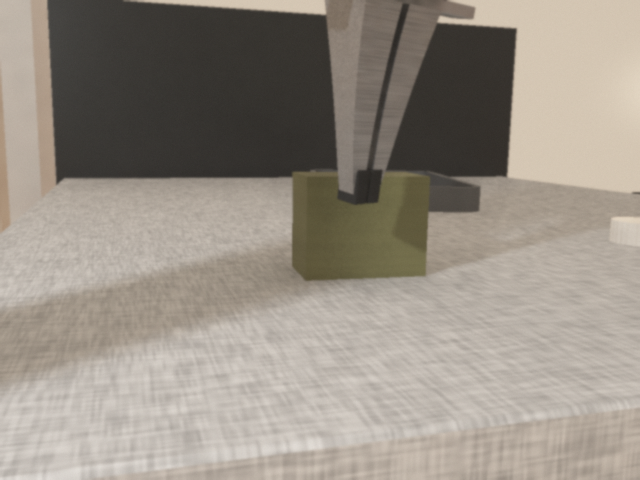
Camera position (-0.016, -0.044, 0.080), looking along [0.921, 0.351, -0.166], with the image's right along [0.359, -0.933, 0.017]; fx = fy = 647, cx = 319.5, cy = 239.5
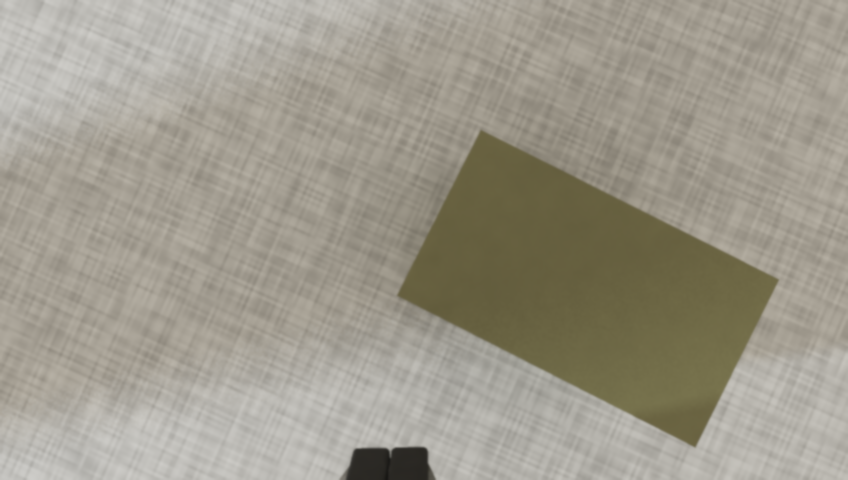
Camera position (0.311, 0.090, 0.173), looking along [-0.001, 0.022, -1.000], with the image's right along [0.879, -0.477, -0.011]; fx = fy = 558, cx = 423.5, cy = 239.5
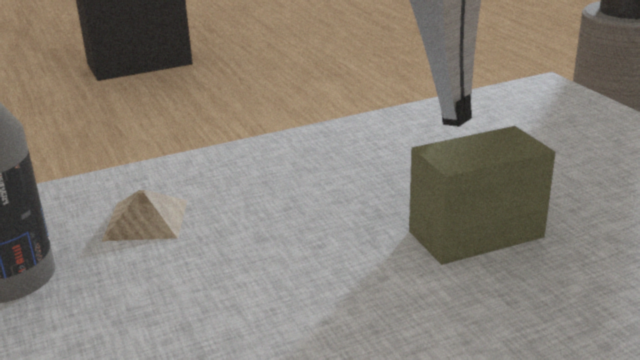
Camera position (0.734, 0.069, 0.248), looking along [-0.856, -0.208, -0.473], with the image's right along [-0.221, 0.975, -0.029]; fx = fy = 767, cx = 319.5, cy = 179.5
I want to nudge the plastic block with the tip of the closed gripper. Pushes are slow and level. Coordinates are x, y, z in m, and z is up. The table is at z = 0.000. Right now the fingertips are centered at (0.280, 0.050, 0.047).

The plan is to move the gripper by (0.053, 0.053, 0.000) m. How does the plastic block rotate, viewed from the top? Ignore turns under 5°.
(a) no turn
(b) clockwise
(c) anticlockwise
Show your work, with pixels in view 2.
The push goes from (391, 473) to (485, 155).
In view 2, it goes mostly up.
The center of mass is at (556, 280). Projected to the push's height, it's at (575, 284).
The push's line passes left of the center of mass.
Pushing up, left of the center of mass, turns it clockwise.
Answer: b

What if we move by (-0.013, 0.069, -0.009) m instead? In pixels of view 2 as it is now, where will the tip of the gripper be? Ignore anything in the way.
(213, 232)

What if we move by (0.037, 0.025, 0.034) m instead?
(504, 311)

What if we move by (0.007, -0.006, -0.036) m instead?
(431, 430)
